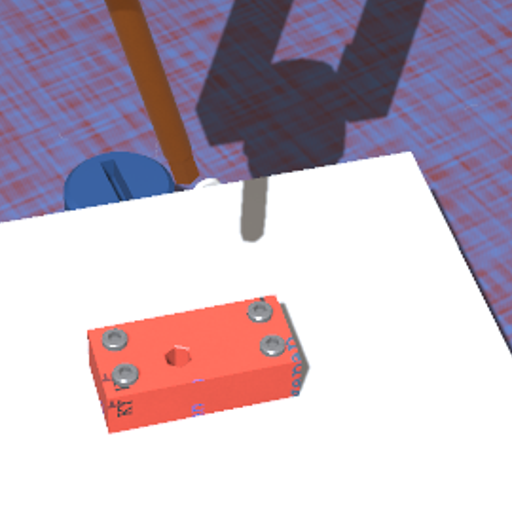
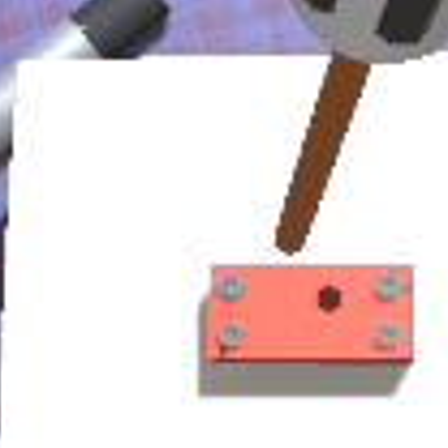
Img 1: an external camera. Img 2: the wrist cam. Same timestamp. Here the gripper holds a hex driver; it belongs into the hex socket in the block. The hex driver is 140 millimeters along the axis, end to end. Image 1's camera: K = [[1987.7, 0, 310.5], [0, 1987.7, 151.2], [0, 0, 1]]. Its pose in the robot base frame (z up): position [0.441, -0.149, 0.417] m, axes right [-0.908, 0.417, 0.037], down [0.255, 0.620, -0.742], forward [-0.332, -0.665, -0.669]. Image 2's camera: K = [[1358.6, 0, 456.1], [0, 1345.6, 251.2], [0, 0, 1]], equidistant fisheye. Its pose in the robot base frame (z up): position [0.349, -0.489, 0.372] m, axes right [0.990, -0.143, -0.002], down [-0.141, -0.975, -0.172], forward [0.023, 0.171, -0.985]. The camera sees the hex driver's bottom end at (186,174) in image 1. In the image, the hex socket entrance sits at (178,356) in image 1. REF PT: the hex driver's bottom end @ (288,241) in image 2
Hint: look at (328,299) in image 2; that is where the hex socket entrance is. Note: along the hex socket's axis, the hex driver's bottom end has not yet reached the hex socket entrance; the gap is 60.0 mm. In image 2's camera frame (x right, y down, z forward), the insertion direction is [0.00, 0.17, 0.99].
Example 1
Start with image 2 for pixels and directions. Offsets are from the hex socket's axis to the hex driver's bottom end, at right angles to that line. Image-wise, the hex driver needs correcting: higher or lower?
Lower
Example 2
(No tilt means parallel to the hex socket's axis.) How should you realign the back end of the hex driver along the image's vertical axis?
Tilt it down
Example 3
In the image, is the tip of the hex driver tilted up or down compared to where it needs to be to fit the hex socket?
down
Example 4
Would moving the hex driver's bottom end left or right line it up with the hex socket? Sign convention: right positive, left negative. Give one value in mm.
1.7
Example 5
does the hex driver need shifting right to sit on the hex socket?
yes
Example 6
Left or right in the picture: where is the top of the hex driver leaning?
Right
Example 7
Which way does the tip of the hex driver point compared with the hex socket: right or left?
Left
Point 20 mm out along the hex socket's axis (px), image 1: (177,297)
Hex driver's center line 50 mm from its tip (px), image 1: (137,42)
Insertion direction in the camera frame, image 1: [-0.04, 0.74, 0.67]
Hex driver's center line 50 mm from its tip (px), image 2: (332,115)
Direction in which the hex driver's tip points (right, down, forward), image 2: [-0.24, 0.38, 0.89]
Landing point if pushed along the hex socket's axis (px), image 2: (321,288)
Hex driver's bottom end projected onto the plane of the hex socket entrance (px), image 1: (187,362)
